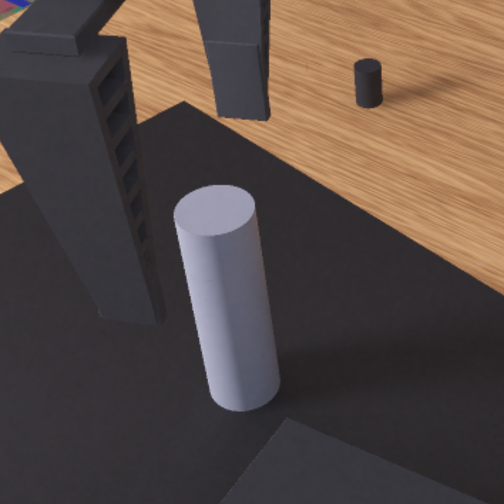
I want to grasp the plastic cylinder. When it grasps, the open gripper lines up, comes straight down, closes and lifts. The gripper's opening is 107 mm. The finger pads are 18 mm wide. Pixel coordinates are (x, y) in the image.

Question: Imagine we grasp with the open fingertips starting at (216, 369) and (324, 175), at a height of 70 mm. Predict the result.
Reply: It slips out as the fingers close.
